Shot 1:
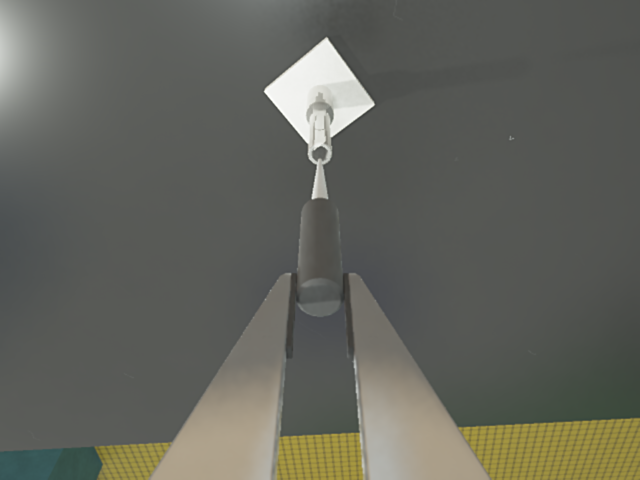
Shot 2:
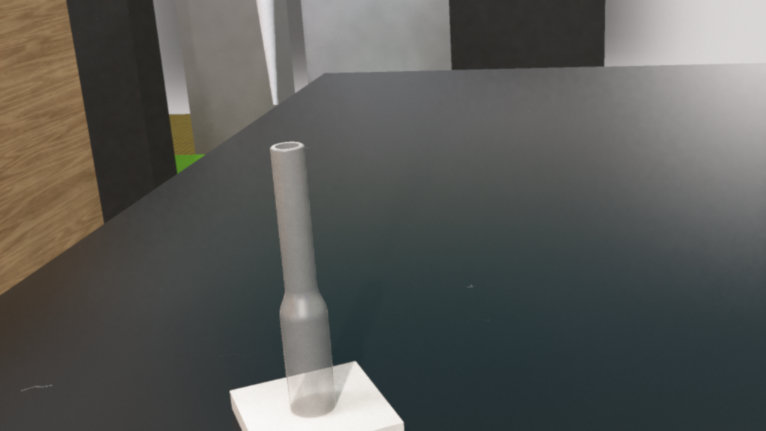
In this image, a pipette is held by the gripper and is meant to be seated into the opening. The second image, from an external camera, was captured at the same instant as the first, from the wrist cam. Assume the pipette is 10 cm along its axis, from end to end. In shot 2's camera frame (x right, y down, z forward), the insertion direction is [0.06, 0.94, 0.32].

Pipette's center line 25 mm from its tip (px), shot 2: (267, 26)
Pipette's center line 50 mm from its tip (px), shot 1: (320, 213)
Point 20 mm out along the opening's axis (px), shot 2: (281, 86)
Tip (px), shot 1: (320, 160)
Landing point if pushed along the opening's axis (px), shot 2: (279, 145)
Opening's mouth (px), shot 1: (319, 154)
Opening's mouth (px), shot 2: (287, 145)

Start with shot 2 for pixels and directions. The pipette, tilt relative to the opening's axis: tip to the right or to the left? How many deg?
0°
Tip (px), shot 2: (275, 104)
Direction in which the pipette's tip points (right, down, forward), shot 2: [0.06, 0.94, 0.32]

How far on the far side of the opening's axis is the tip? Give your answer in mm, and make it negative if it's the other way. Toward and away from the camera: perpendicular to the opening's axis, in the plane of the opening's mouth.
1
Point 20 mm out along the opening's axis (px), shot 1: (319, 170)
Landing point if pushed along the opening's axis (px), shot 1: (320, 148)
